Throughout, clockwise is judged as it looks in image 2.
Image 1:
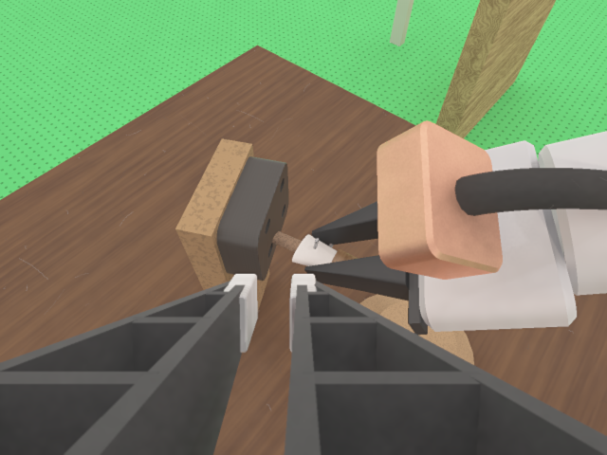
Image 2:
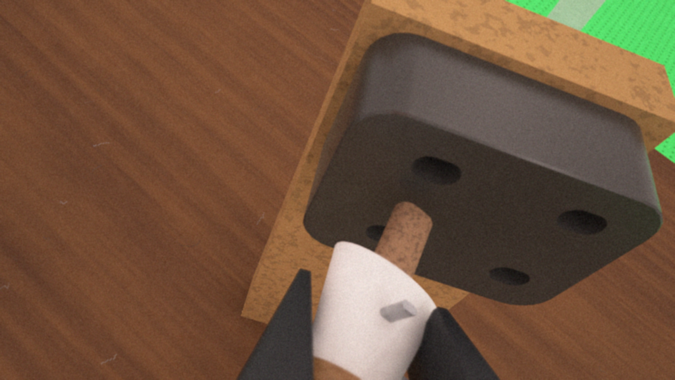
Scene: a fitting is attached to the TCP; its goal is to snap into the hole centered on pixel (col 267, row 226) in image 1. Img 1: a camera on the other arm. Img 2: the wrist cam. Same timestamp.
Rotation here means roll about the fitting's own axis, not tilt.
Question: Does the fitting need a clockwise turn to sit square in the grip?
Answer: no
